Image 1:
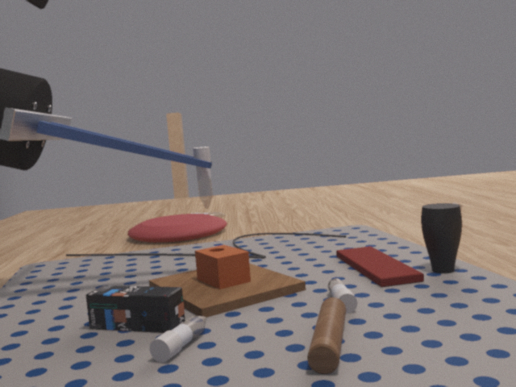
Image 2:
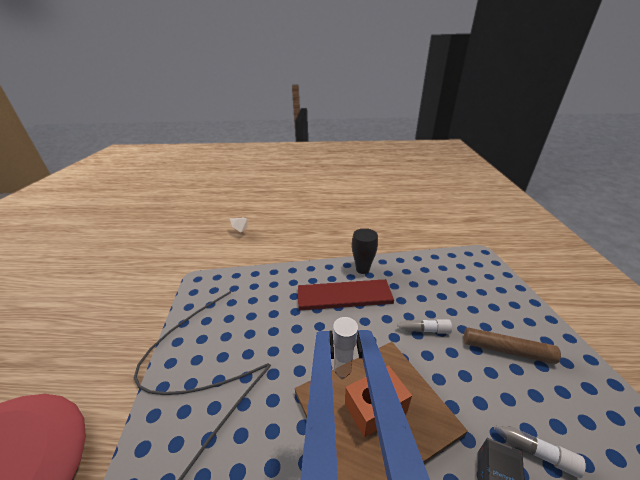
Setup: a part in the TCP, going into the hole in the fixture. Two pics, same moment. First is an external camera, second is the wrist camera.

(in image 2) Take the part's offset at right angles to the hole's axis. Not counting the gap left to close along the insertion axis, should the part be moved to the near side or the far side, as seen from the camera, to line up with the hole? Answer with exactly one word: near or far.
far
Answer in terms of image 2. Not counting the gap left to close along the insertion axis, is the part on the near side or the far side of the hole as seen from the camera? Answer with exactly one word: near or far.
near
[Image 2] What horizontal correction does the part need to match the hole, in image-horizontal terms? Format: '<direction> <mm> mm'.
right 17.6 mm
